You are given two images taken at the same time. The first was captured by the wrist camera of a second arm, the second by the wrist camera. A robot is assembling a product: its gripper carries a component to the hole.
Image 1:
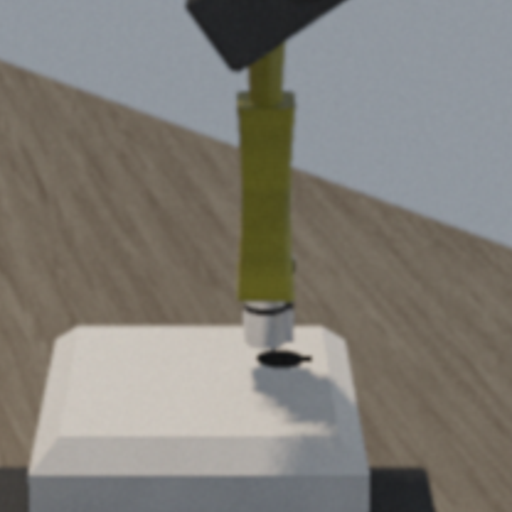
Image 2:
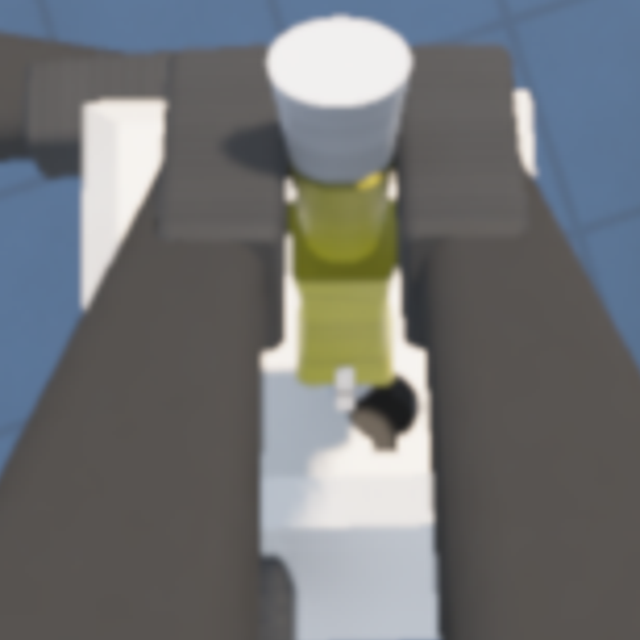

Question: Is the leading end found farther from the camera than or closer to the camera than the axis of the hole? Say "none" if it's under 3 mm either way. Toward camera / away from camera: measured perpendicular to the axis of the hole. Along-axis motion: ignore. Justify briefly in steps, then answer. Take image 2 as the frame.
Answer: Image 2: leading end at (345, 370), hole at (383, 406)
Image 1: leading end at (265, 341), hole at (280, 358)
Let g be the gap along the axis, d the offset away from image 2's camera, and s the offset to the right in image 2
s ≈ -2.4 mm
In image 2 it looks 2.1 mm out along the axis: 0.29 g + 0.96 d + 0.02 s = 2.1
In image 1 it looks 1.5 mm out along the axis: 0.92 g + 0.39 s = 1.5
Solving: g = 2.6 mm, d = 1.4 mm
=> none

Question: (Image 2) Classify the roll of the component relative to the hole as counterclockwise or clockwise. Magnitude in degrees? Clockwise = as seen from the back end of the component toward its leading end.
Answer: Clockwise, 1°
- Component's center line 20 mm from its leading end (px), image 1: (265, 126)
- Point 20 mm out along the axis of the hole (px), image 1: (283, 147)
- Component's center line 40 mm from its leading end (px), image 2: (340, 109)
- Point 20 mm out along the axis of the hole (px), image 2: (386, 296)
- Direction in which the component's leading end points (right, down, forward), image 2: [0.00, 0.52, 0.86]
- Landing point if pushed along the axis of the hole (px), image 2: (345, 383)
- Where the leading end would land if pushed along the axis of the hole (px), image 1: (265, 368)

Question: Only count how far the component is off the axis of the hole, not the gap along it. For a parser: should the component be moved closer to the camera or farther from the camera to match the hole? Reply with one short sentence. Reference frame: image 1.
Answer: It should be moved farther from the camera.

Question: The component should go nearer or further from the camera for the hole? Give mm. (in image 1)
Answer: Further, 2.4 mm.
